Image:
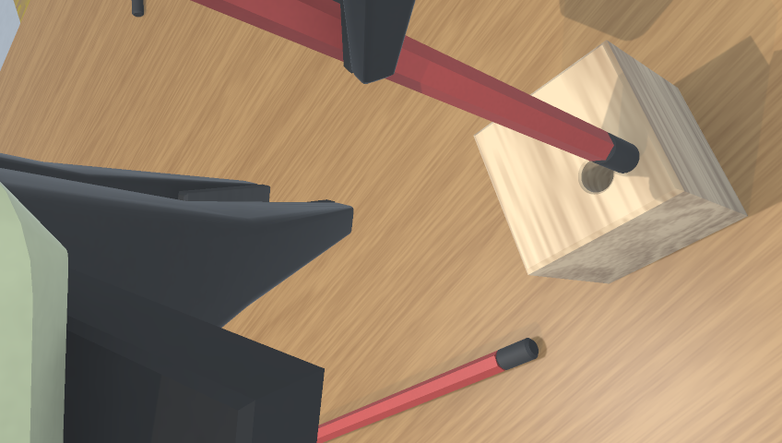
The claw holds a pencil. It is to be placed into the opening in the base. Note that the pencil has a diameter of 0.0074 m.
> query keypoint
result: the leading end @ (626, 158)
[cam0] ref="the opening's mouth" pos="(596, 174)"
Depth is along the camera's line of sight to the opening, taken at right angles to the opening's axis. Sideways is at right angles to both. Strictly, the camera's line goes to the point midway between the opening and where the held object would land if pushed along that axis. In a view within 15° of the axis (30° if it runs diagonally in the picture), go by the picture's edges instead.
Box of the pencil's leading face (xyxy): [616, 147, 637, 169]
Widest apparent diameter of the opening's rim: 36 px
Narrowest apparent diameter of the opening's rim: 31 px
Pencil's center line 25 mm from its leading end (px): (573, 135)
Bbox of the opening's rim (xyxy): [580, 157, 612, 191]
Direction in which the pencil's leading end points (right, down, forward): [0.69, 0.14, 0.71]
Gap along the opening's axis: 0.2 cm
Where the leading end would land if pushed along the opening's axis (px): (629, 160)
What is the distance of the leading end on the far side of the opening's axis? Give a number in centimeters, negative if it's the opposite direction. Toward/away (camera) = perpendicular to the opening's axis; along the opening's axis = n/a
-0.7
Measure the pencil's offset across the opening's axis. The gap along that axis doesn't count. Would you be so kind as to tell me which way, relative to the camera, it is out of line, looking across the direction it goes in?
Toward the camera
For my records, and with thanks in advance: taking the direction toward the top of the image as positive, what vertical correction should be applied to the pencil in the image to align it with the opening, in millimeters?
-6 mm
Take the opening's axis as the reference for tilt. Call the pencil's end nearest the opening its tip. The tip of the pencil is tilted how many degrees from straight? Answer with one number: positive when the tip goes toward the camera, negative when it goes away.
+2°
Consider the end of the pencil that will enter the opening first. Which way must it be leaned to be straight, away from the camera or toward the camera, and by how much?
Away from the camera, 2°
